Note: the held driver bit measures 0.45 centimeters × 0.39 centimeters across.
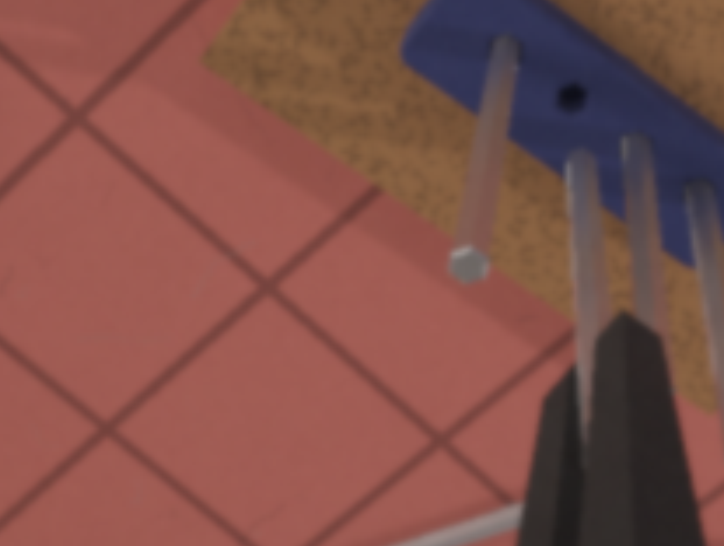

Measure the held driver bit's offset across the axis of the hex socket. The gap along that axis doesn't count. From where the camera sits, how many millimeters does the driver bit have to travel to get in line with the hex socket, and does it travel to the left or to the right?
1.5 mm, to the left
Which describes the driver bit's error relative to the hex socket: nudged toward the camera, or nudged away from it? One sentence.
It's nudged away from the camera.
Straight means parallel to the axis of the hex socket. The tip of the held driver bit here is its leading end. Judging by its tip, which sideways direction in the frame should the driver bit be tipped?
Right
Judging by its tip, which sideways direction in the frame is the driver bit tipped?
Left
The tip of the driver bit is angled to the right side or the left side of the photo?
It is angled to the left side.
